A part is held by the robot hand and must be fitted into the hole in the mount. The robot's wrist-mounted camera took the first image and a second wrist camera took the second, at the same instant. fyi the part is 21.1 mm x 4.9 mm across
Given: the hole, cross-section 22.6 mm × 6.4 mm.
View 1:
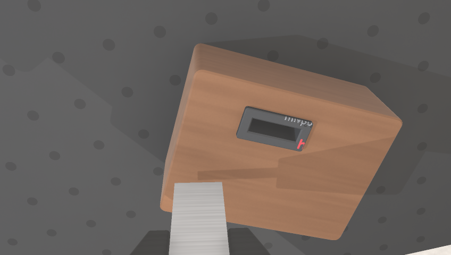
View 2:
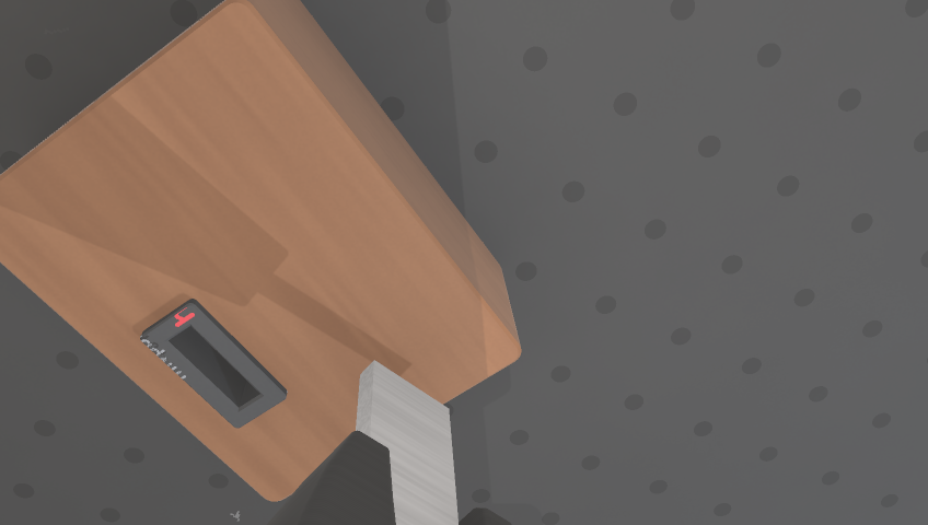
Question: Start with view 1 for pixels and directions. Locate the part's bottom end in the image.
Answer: (198, 186)
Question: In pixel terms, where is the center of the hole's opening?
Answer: (275, 130)
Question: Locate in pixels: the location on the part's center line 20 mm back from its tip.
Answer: (198, 216)
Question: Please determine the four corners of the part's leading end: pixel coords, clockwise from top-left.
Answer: (174, 182), (221, 181), (221, 190), (175, 191)
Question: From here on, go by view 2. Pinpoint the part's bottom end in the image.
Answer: (405, 391)
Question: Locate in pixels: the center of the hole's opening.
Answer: (214, 369)
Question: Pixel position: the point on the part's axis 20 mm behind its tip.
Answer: (405, 452)
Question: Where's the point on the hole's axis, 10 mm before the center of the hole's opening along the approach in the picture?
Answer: (204, 397)
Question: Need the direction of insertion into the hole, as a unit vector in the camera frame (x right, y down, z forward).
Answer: [-0.07, -0.46, 0.89]
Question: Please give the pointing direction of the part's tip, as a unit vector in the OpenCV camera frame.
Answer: [-0.07, -0.46, 0.88]
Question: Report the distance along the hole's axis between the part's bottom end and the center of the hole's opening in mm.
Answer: 6 mm
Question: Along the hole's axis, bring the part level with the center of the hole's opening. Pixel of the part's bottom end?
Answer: (405, 375)
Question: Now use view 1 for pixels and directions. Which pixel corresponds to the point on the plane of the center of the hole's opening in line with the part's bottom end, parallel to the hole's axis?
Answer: (198, 178)
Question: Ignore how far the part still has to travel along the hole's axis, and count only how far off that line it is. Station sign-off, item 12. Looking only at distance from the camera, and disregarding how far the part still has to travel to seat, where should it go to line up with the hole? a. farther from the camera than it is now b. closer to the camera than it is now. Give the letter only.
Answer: b
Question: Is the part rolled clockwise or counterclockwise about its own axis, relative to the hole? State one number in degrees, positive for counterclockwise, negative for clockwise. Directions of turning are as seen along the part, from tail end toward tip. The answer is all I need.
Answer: 15
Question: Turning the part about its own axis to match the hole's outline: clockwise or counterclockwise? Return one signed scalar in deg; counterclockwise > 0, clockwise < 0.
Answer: -15
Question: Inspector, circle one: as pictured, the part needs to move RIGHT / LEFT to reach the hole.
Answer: Right
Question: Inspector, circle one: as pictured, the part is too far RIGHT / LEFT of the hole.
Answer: Left
